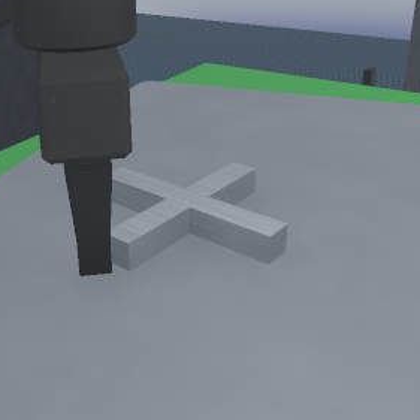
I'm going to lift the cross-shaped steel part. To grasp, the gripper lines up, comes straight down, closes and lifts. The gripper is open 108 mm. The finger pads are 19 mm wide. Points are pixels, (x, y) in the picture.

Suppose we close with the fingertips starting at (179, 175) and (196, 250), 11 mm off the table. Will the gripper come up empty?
No.
